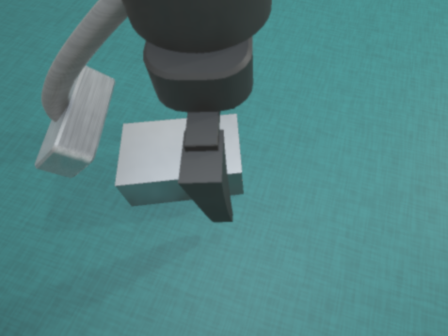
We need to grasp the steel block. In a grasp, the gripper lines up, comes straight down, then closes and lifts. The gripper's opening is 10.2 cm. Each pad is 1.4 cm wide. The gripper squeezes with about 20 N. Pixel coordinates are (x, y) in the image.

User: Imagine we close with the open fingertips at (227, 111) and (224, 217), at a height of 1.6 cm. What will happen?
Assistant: It swings in the fingers, since they grip too far from its center of mass.
